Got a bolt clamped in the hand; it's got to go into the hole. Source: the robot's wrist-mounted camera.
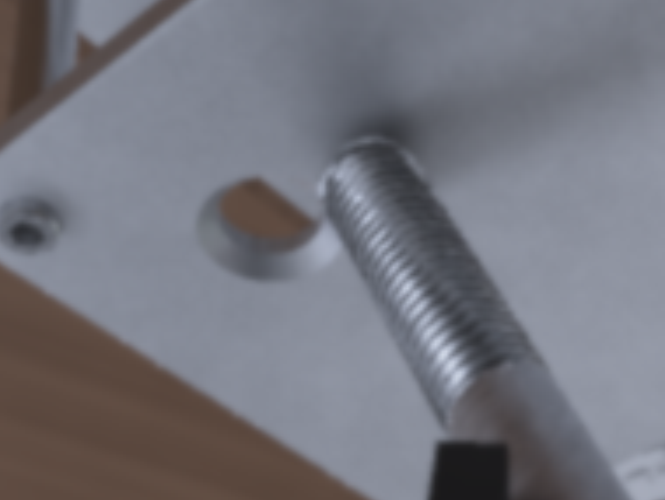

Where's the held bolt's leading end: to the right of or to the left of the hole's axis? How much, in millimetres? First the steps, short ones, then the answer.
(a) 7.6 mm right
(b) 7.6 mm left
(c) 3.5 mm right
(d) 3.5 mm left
Tip at (367, 181), hole at (270, 230)
Gap along the axis ≈ 1.3 mm
Pushed straight in, it lands at (366, 169)
Its miss has a component of 98.1 px to the right
Scale that way ≈ 12.95 px/mm
Offset = 98.1 / 12.95 = 7.6 mm
Answer: a

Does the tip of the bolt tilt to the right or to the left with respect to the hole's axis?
left

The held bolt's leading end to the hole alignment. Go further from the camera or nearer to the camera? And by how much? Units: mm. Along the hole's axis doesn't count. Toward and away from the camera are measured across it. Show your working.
Tip at (367, 181), hole at (270, 230)
Gap along the axis ≈ 1.3 mm
Pushed straight in, it lands at (366, 169)
Its miss has a component of 59.4 px nearer to the camera
Scale that way ≈ 9.61 px/mm
Offset = 59.4 / 9.61 = 6.2 mm
Answer: 6.2 mm further

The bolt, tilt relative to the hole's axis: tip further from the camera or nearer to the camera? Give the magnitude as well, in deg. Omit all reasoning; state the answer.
12° further
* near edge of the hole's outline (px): (267, 190)
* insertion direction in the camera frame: [-0.10, -0.84, 0.54]
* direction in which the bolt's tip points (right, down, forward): [-0.36, -0.67, 0.65]
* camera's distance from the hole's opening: 12.6 cm
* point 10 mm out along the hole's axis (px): (272, 325)
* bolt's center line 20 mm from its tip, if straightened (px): (381, 385)
